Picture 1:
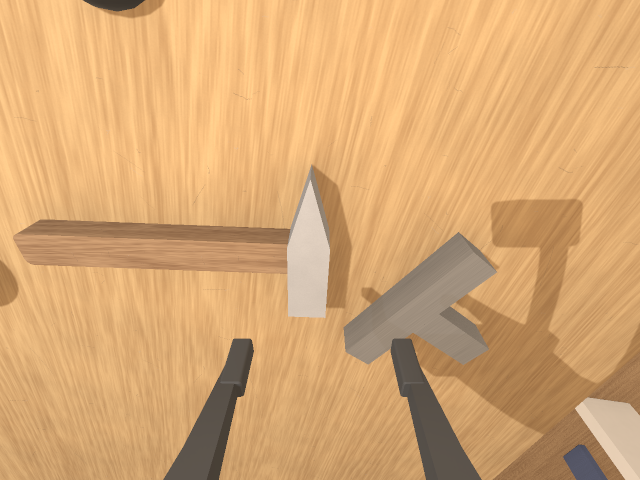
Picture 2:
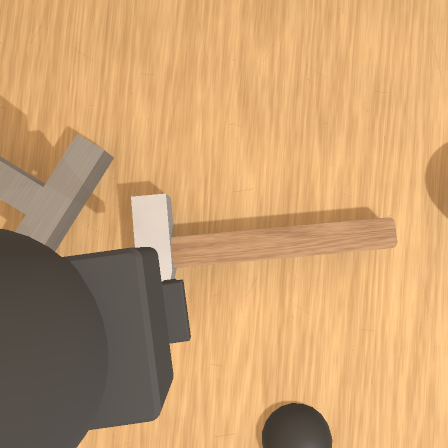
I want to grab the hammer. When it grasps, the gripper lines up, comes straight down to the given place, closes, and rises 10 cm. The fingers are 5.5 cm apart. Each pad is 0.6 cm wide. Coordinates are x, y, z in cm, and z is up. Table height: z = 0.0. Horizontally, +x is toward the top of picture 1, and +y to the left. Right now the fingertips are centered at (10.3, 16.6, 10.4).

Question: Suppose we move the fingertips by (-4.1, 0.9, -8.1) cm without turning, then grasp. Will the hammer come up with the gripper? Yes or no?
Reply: Yes

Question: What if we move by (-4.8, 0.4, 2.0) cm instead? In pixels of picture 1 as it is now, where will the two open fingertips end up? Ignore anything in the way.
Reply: (247, 458) and (377, 458)

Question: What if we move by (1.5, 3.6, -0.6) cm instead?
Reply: (160, 307) and (301, 307)

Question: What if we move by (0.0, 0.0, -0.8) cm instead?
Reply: (256, 330) and (387, 330)

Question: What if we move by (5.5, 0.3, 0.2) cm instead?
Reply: (221, 227) and (405, 226)
